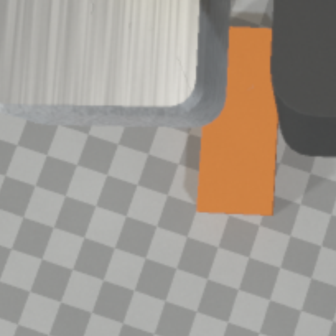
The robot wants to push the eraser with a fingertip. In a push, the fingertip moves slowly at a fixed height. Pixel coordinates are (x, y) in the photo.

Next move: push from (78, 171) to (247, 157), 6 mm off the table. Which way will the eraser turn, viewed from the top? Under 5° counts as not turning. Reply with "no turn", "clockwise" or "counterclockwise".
counterclockwise
